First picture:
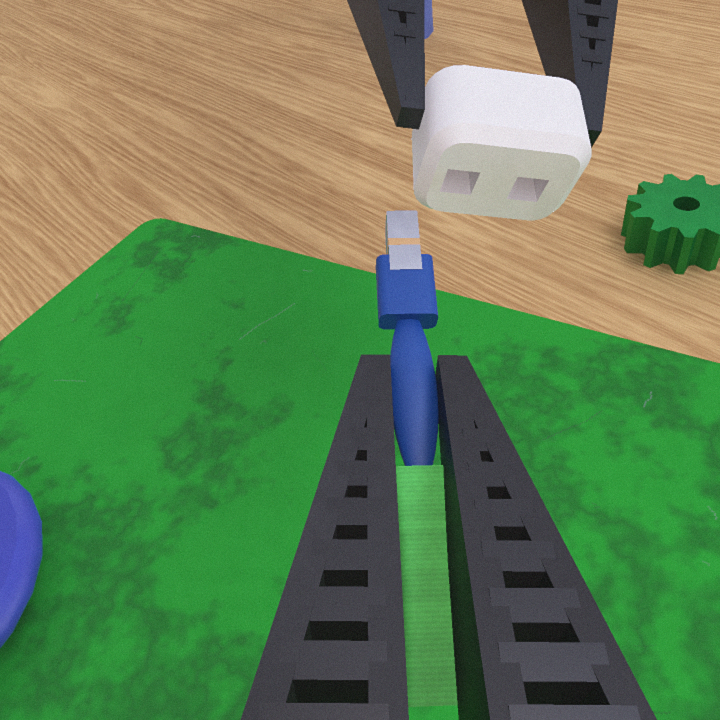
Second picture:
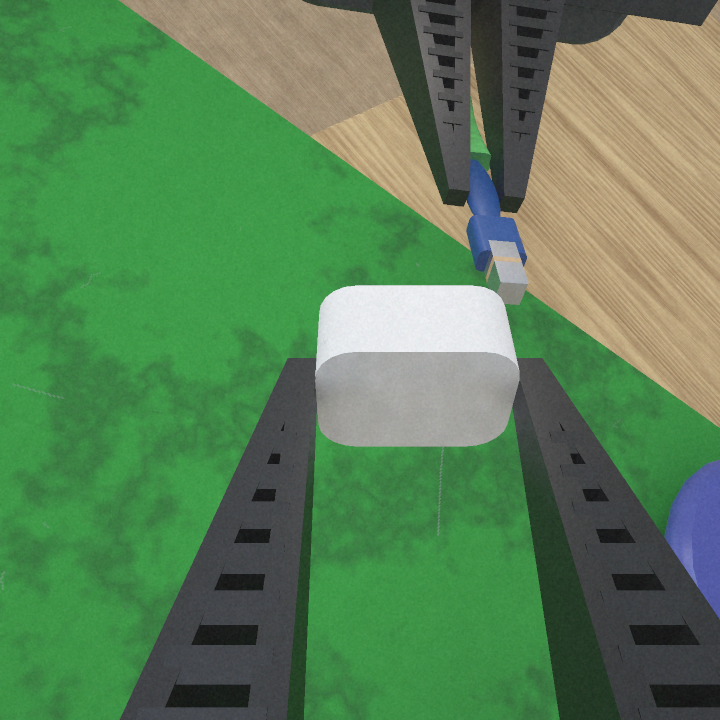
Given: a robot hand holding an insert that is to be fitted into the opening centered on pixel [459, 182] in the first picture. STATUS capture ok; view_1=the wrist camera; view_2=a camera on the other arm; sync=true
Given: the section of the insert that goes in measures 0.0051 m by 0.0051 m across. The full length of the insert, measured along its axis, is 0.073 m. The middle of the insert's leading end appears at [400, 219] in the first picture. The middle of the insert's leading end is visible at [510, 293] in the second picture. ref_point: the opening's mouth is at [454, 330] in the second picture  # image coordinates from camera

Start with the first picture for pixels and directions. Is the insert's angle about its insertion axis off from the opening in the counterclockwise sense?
Yes.
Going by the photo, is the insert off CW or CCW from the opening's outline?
It's off 7° CCW.
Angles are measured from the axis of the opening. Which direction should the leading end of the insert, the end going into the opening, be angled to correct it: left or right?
right
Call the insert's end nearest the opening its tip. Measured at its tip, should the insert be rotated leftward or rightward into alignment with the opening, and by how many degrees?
Rightward, 2°
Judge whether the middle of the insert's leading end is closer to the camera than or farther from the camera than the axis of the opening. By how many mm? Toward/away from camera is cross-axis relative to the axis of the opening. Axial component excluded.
closer, 2.6 mm
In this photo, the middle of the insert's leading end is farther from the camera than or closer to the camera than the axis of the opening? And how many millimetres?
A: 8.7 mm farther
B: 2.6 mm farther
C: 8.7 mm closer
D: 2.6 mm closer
D
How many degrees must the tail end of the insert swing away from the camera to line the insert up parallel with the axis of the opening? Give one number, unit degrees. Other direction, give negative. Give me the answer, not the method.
-1
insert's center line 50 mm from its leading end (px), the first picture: [422, 512]
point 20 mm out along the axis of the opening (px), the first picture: [467, 275]
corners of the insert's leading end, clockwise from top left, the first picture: [386, 210], [417, 209], [414, 229], [384, 229]
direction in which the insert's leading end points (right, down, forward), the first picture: [-0.03, -0.89, 0.45]
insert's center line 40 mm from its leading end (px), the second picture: [474, 172]
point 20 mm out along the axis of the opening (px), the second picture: [443, 255]
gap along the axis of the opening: 9.5 mm
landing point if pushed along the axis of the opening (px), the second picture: [519, 331]
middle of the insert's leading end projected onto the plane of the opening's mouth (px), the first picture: [399, 177]
